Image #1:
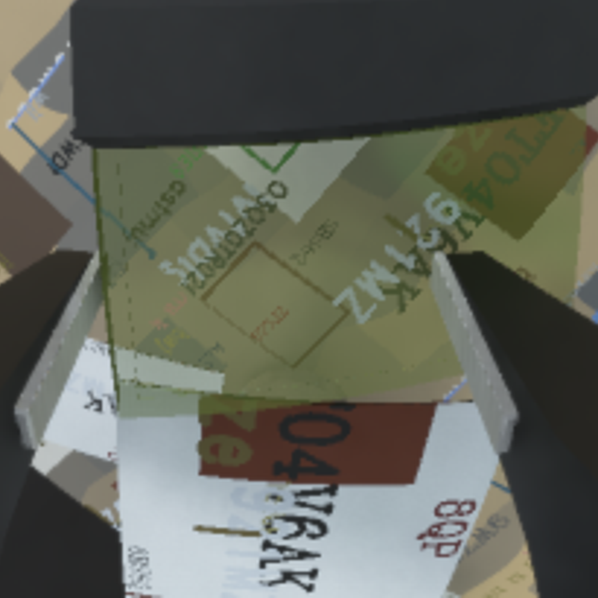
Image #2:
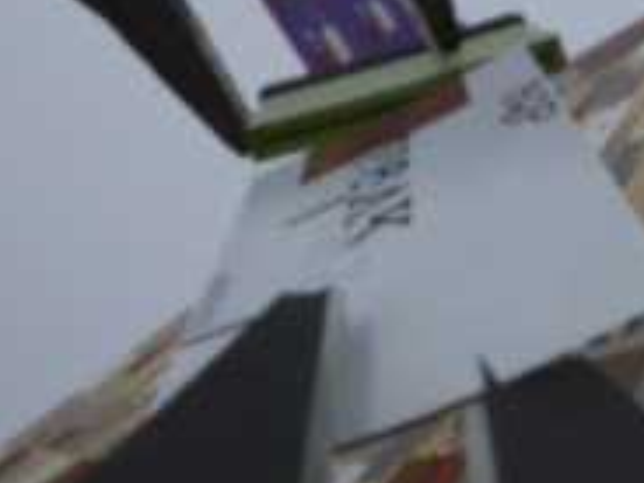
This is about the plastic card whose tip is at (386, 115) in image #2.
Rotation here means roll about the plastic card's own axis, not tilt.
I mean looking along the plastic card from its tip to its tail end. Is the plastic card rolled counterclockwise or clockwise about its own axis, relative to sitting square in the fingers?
clockwise
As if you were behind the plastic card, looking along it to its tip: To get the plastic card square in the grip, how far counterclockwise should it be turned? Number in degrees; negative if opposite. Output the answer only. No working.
-27
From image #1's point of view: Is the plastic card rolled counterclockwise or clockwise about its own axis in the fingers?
clockwise
